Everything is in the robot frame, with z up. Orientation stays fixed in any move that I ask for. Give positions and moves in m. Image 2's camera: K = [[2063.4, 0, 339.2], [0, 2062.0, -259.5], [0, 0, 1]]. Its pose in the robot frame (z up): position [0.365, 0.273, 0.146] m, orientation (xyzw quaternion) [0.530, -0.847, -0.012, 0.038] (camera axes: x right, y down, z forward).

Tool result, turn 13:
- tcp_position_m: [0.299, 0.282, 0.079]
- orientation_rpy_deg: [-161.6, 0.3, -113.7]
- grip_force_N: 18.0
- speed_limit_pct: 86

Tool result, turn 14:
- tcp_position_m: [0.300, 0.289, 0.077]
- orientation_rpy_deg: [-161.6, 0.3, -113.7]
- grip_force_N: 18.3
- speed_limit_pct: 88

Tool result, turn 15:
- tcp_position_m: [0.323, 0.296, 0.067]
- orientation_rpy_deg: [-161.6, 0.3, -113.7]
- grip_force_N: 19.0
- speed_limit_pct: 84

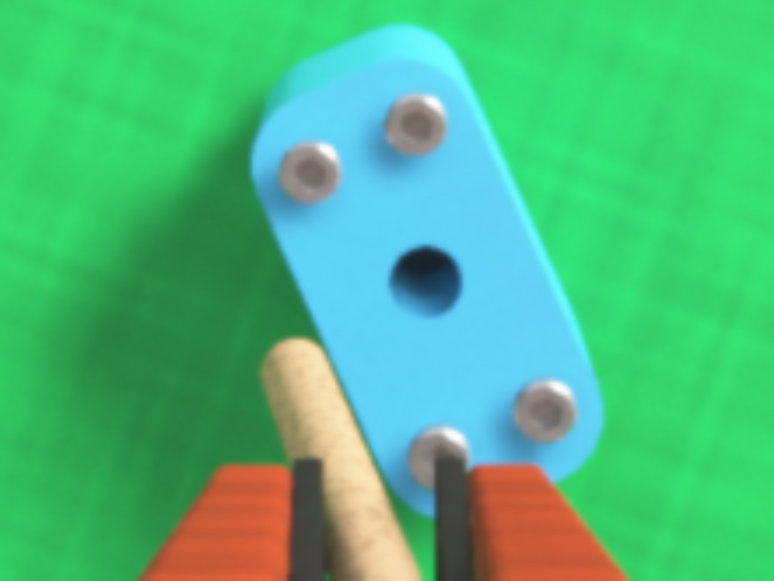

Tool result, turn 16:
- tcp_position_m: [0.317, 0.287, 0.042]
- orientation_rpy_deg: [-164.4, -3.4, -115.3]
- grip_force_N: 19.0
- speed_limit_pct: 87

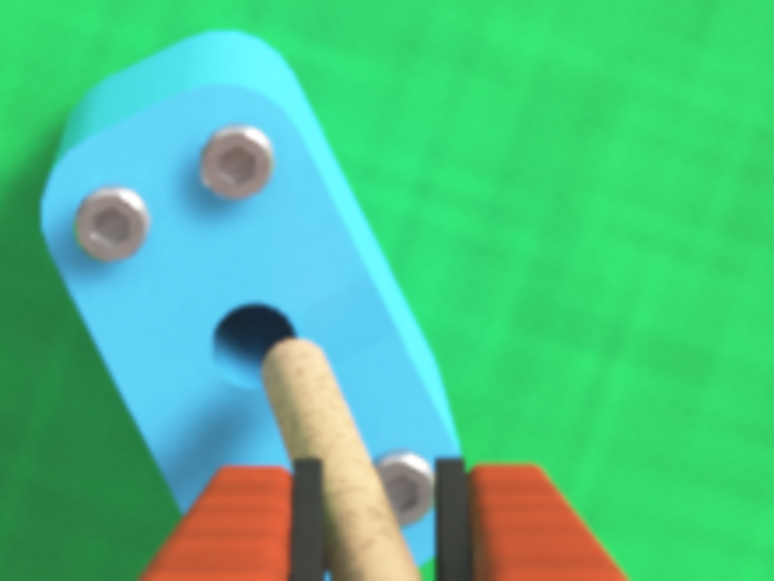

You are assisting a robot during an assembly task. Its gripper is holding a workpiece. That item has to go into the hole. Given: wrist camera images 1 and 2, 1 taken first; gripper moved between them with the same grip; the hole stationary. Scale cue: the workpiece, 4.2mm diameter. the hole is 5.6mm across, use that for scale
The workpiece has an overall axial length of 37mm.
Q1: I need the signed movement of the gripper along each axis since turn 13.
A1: [0.018, 0.005, -0.037]

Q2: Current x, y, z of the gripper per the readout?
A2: [0.317, 0.287, 0.042]

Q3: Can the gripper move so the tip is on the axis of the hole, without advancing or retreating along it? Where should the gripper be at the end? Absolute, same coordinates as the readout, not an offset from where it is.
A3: [0.319, 0.289, 0.042]

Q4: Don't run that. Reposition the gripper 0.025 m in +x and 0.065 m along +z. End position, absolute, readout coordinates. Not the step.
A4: [0.342, 0.287, 0.107]
